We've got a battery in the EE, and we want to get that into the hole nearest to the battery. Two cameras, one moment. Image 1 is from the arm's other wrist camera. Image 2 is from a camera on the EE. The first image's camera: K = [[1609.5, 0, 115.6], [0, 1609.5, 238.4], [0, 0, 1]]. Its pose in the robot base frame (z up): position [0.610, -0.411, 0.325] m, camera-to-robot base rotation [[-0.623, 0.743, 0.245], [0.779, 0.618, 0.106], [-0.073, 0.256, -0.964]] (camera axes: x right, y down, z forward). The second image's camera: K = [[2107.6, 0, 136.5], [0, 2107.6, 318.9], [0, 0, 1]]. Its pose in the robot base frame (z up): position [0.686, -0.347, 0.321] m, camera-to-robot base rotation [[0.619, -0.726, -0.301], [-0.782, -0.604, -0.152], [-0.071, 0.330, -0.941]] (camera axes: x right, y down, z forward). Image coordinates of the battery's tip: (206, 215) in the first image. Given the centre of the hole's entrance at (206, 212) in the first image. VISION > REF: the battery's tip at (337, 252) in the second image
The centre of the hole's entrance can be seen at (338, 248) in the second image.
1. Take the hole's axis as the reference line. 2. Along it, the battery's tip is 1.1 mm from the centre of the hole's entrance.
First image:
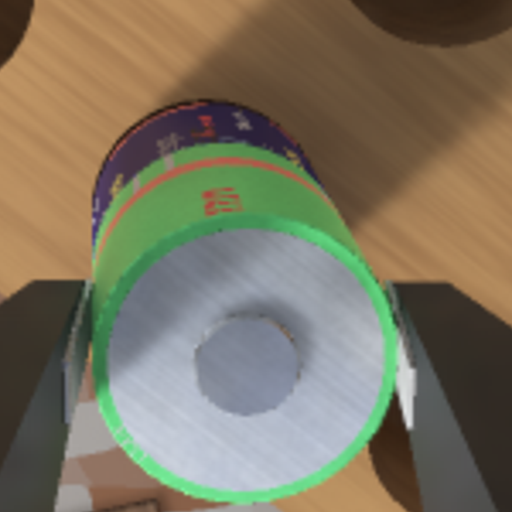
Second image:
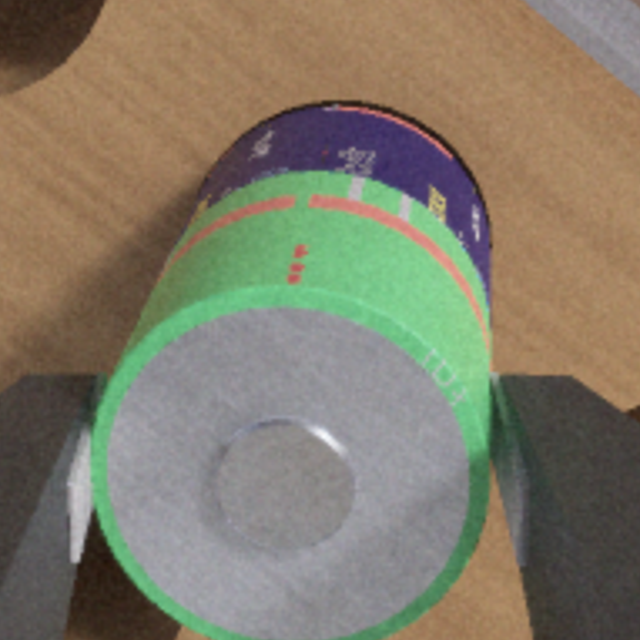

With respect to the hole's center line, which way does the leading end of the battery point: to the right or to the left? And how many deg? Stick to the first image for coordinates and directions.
5 degrees left
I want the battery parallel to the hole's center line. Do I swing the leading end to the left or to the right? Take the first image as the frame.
right
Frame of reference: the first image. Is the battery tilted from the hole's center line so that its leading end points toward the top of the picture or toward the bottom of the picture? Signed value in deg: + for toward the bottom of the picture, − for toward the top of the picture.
0
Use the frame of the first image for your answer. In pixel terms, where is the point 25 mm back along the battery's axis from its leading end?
(223, 278)
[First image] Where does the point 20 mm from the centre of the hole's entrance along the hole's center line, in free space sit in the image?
(202, 259)
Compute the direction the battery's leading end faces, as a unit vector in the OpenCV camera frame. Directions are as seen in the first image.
[-0.01, -0.26, 0.96]
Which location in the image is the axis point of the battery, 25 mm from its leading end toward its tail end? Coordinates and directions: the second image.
(315, 349)
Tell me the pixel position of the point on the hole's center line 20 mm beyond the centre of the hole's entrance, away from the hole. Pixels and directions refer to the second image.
(343, 324)
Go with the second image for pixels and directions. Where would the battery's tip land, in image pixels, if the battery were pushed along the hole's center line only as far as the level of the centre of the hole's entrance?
(337, 248)
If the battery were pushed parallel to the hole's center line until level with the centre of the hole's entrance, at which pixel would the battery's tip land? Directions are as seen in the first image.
(206, 212)
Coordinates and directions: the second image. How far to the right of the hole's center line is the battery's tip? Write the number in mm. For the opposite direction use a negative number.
-0.1
